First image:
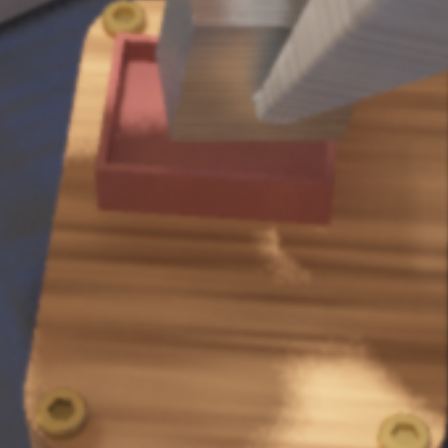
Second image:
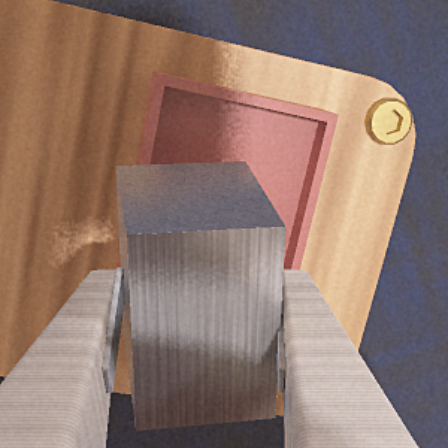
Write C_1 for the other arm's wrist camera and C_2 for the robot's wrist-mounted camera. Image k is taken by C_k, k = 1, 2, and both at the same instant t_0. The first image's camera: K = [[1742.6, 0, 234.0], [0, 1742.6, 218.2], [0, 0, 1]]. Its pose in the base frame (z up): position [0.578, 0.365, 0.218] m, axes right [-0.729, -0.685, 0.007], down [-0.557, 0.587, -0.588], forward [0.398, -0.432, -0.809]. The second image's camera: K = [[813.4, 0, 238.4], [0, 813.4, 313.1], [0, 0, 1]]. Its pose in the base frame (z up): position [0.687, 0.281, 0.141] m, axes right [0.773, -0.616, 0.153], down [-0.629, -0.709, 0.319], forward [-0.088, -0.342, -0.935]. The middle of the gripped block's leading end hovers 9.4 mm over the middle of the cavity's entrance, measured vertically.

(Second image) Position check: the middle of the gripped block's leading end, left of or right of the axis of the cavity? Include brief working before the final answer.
Leading end at (182, 252), cavity at (223, 214)
Gap along the axis ≈ 9.4 mm
Pushed straight in, it lands at (176, 235)
Its miss has a component of 47.9 px left
Scale that way ≈ 7.31 px/mm
Offset = 47.9 / 7.31 = 6.6 mm
So: Left
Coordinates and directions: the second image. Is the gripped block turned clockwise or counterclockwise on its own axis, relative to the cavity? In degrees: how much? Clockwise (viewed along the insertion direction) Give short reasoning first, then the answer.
Across its leading end, its midline runs from (119, 255) to (243, 248)
Matched to the cavity, that would run from (120, 242) to (241, 261)
So it's rolled about 13° counterclockwise
So: Counterclockwise, 13°
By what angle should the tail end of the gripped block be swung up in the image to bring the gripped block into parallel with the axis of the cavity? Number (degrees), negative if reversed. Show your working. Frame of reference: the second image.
Leading end at (182, 252)
20 mm back along its center line: (206, 330)
If it were straight, that would be at (199, 300)
The difference has a component of 30.8 px down in the image
At about 9.16 px/mm, that's 30.8 / 9.16 = 3.4 mm
Its tail end leans asin(3.4 / 20) = 10° that way, so its leading end points up in the image
So: +10
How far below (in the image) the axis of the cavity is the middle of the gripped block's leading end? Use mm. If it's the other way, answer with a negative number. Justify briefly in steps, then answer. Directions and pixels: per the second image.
Leading end at (182, 252), cavity at (223, 214)
Gap along the axis ≈ 9.4 mm
Pushed straight in, it lands at (176, 235)
Its miss has a component of 19.4 px down in the image
Scale that way ≈ 7.21 px/mm
Offset = 19.4 / 7.21 = 2.7 mm
So: +2.7
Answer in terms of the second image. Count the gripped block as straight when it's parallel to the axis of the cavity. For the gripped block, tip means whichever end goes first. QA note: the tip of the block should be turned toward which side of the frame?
Right
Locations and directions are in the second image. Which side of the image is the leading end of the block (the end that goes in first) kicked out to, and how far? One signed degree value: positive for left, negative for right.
2°
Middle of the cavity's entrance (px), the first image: (221, 106)
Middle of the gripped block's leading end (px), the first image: (248, 96)
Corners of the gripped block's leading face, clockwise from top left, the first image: (155, 53), (321, 54), (343, 140), (170, 141)
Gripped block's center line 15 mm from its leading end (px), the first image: (269, 15)
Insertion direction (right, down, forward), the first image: [-0.01, 0.59, 0.81]
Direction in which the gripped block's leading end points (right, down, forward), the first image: [-0.17, 0.63, 0.76]
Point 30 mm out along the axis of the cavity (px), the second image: (263, 274)
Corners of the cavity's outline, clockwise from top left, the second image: (164, 85), (327, 122), (276, 328), (123, 302)
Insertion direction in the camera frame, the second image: [-0.15, -0.32, 0.94]
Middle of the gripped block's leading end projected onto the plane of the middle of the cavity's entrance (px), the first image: (247, 141)
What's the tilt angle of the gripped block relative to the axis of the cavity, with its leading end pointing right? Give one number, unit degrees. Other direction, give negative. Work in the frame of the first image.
-9
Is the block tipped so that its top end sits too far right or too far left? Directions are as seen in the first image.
right
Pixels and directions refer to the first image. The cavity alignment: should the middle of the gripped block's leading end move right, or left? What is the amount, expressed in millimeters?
Left, 3.7 mm
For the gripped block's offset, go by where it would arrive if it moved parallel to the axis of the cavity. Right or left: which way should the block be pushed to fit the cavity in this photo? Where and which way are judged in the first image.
It should be pushed to the left.
